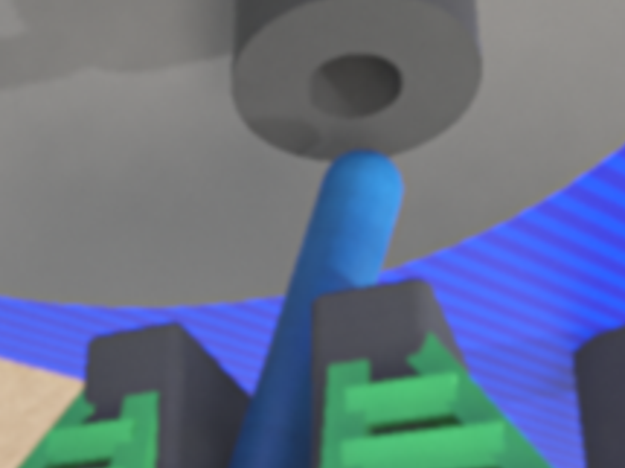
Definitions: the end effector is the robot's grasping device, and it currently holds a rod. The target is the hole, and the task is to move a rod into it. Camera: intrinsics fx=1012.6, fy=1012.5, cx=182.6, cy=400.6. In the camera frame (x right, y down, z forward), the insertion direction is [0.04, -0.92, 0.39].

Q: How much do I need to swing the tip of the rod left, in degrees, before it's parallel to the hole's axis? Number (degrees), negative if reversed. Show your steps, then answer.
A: Tip at [371, 156]
20 mm back along its center line: [303, 376]
If it were straight, that would be at [379, 376]
The difference has a component of 77.2 px left
At about 13.25 px/mm, that's 77.2 / 13.25 = 5.8 mm
Its tail end leans asin(5.8 / 20) = 17° that way, so its tip points right
Answer: 17

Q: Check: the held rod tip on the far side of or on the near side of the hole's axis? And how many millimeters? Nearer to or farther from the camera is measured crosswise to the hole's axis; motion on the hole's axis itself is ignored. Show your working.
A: Tip at [371, 156], hole at [354, 87]
Gap along the axis ≈ 3.3 mm
Pushed straight in, it lands at [370, 124]
Its miss has a component of 38.3 px to the far side
Scale that way ≈ 8.03 px/mm
Offset = 38.3 / 8.03 = 4.8 mm
Answer: 4.8 mm to the far side

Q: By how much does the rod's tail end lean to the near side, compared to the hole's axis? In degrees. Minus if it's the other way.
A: -5
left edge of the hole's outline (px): [306, 91]
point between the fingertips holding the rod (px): [280, 351]
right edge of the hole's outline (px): [403, 82]
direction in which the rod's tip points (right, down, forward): [0.31, -0.92, 0.25]
